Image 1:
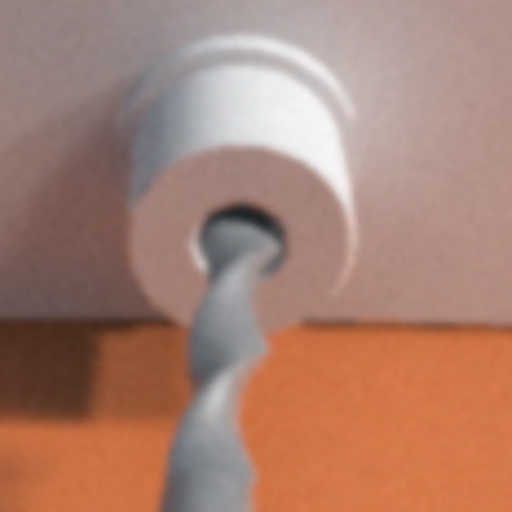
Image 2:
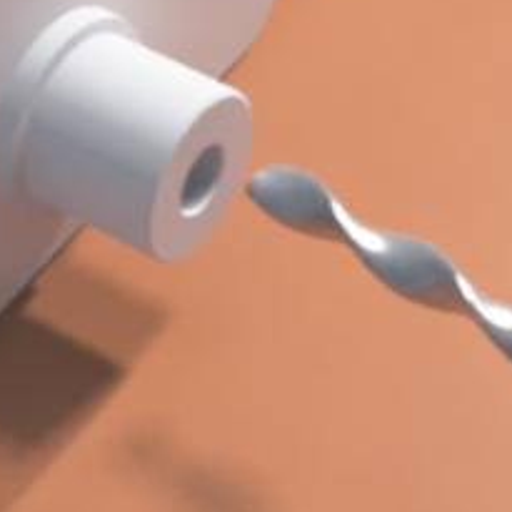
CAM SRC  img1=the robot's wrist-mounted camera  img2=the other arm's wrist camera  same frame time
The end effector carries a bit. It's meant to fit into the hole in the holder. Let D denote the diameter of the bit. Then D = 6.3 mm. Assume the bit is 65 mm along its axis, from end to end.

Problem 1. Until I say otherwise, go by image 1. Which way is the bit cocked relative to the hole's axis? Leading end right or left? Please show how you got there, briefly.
Leading end at (243, 239)
30 mm back along its center line: (214, 449)
If it were straight, that would be at (254, 450)
The difference has a component of 39.9 px left
At about 14.4 px/mm, that's 39.9 / 14.4 = 2.8 mm
Its rear end leans asin(2.8 / 30) = 5° that way, so its leading end points right
Answer: right
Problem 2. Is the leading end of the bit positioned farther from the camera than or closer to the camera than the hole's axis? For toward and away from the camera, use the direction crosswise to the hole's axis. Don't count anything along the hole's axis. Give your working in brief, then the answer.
Image 1: leading end at (243, 239), hole at (241, 244)
Image 2: leading end at (261, 179), hole at (203, 179)
Let g be the gap along the axis, d the offset away from image 1's camera, and s the offset to the right in image 1
s ≈ 0.2 mm
In image 1 it looks -0.4 mm out along the axis: 0.49 g + 0.87 d = -0.4
In image 2 it looks 5.7 mm out along the axis: 0.91 g + 0.35 d + 0.21 s = 5.7
Solving: g = 8.2 mm, d = -5.1 mm
Answer: closer
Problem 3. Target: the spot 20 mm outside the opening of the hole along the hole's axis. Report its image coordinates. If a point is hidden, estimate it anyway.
(247, 365)
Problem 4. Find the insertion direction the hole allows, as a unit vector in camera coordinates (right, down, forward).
[0.01, -0.64, 0.77]
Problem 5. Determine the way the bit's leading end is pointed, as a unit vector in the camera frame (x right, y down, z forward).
[0.11, -0.63, 0.77]
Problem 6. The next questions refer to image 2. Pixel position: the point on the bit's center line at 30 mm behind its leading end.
(491, 315)
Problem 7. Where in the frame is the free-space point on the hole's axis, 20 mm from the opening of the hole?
(354, 254)
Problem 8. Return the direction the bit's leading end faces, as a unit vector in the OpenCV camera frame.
[-0.79, -0.50, 0.34]
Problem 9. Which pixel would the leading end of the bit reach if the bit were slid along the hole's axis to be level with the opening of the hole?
(200, 149)
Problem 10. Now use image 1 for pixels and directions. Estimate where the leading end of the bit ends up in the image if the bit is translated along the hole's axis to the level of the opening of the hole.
(241, 195)
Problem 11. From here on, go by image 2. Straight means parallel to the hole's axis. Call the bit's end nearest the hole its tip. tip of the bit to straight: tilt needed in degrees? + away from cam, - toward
-3°
